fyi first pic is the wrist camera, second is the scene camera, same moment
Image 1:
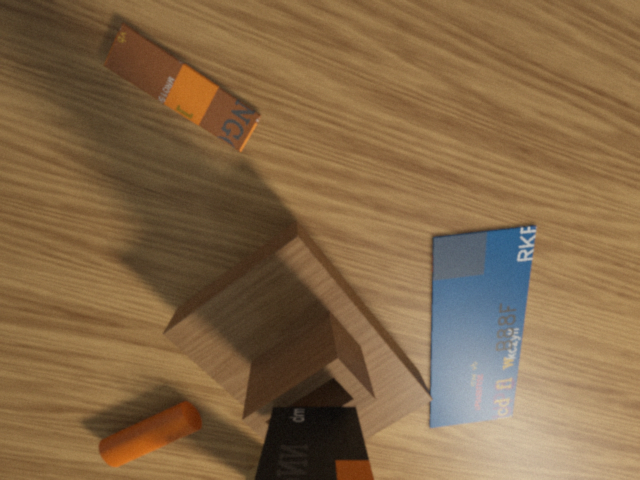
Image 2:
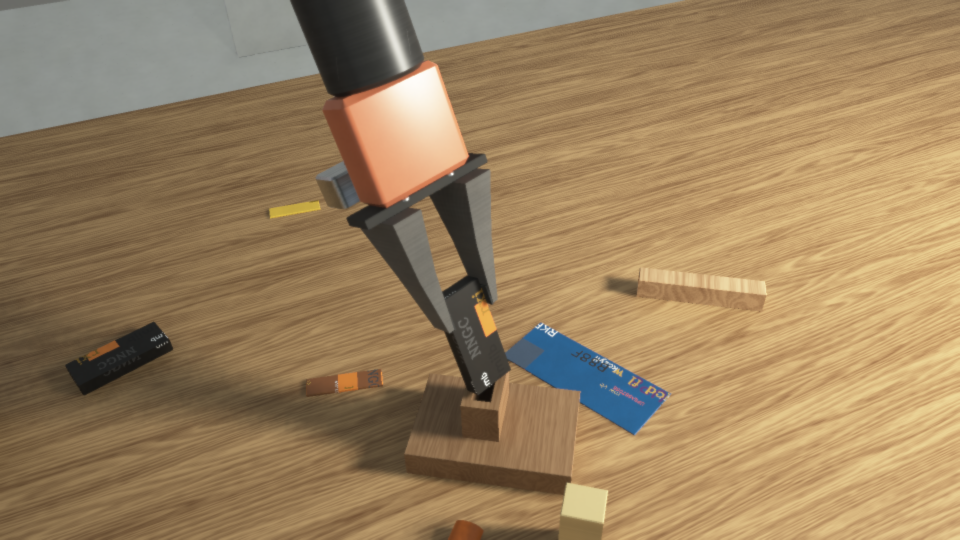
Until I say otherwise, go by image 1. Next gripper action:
Swing the held piece's back end 2.2° right and 21.4° farther from the camera, pivoting on its tip. Twist it 37.6° counterclockwise, as seen from its back end. Shift the held piece 1.7 mm left and 2.5 mm closer to the camera. Then push it straight in.
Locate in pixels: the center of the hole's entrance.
(309,410)
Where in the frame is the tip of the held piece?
(314,421)
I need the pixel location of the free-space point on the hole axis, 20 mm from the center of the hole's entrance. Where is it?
(311,459)
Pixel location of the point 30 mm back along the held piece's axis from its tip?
(314,473)
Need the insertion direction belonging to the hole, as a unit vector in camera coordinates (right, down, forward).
[-0.07, -0.35, 0.93]
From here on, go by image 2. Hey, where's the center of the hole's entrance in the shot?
(485,383)
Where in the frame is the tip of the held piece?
(489,380)
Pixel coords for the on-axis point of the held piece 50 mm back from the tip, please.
(466,318)
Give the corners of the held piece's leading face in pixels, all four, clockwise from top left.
(469,391), (500,367), (510,370), (478,395)
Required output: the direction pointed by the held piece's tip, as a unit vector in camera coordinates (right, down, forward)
[0.31, 0.86, 0.40]
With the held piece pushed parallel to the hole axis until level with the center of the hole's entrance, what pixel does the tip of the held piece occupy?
(489,383)
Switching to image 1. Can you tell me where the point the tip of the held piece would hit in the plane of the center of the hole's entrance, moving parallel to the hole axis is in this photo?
(314,415)
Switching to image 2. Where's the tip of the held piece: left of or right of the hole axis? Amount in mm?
Right, 3.0 mm
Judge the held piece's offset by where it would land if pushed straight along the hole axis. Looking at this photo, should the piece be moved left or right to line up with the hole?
It should be moved left.
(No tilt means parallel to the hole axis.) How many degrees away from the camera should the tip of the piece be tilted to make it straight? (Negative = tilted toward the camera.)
13.9°
